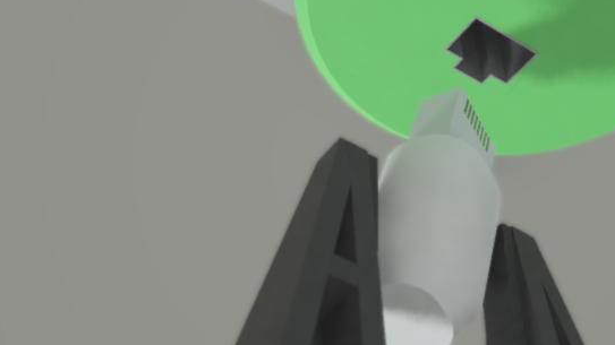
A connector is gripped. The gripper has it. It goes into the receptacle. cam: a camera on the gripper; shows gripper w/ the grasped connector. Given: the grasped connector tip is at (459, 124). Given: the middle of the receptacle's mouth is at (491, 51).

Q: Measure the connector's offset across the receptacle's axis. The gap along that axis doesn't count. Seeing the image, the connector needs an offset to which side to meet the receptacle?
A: The right
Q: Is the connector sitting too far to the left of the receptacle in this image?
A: Yes
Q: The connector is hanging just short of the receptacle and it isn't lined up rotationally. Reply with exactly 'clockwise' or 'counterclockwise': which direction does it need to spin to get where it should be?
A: counterclockwise
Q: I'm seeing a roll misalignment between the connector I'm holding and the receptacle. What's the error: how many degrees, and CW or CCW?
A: 24° CW
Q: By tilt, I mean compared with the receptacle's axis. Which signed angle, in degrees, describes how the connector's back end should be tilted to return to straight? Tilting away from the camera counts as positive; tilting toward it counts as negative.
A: +12°
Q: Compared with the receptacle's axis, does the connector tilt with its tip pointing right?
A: Yes
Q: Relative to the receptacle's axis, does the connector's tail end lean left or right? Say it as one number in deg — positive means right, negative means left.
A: -12
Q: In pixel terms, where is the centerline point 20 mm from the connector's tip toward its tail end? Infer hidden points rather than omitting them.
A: (436, 206)
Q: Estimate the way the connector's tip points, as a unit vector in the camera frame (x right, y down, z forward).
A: [0.20, -0.57, 0.80]
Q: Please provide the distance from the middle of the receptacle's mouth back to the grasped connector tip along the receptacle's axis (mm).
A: 15.6
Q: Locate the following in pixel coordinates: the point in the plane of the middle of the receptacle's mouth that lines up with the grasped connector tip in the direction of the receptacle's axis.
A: (450, 57)
